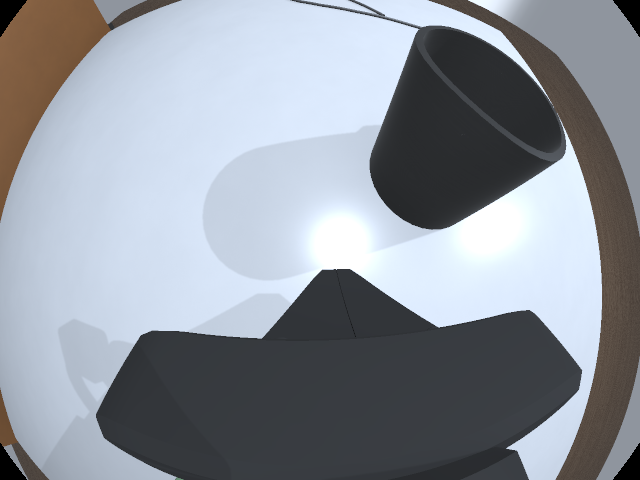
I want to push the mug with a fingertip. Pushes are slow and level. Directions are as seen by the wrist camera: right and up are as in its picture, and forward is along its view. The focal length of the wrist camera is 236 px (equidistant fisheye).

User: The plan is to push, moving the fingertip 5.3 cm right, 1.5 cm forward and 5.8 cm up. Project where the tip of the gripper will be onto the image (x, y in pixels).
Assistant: (425, 167)

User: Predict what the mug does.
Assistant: It slides along with almost no turn.

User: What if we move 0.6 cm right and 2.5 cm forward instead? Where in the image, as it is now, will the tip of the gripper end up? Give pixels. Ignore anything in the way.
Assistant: (343, 270)

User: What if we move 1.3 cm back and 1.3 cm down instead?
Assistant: (337, 313)

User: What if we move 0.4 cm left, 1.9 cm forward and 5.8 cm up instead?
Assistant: (324, 164)
